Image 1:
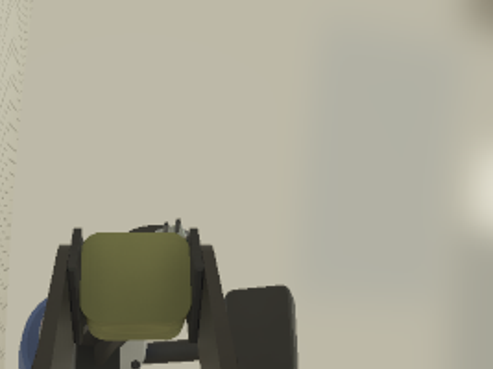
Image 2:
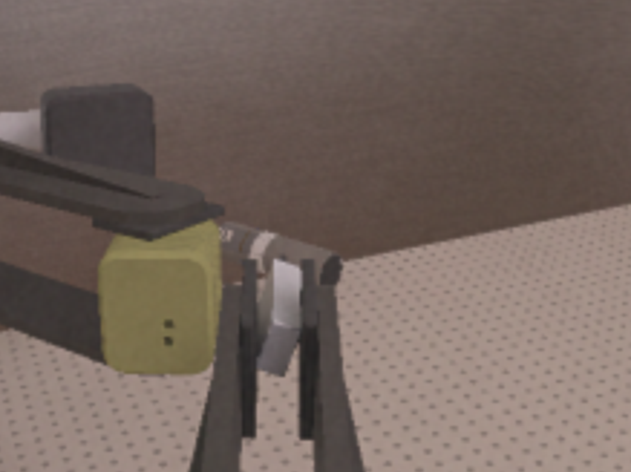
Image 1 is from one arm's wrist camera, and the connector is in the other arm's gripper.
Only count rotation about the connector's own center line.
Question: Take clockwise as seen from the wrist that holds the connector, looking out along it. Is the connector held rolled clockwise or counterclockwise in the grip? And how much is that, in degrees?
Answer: 19° clockwise

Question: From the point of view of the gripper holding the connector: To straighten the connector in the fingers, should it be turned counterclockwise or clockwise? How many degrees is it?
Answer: 19° counterclockwise

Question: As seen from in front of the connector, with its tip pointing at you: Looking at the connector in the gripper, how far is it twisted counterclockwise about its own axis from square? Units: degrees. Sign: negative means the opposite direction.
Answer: 19
